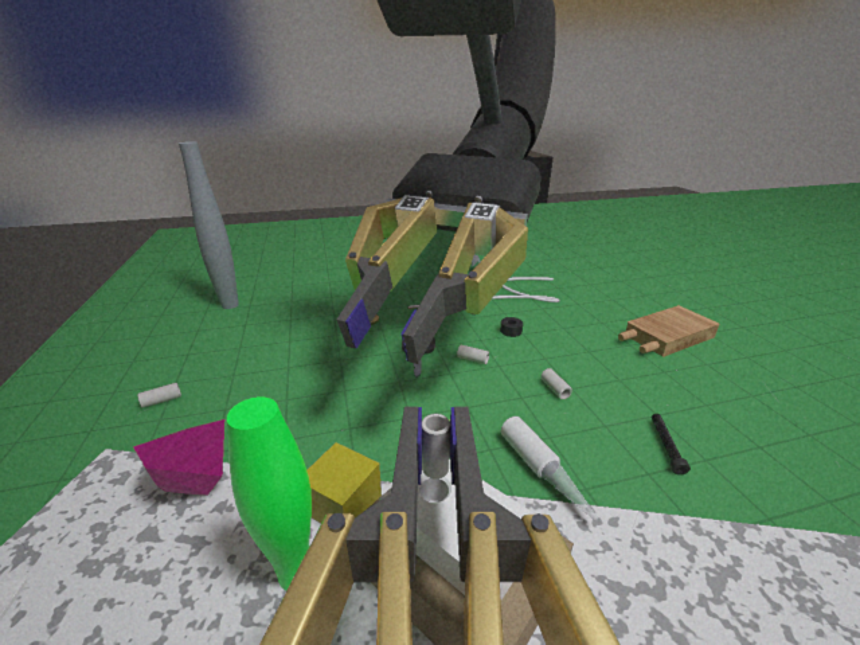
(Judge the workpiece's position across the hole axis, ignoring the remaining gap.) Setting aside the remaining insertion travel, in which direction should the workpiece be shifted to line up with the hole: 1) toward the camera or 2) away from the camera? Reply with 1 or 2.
2
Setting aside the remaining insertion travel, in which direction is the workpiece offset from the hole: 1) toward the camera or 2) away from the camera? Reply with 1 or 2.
1
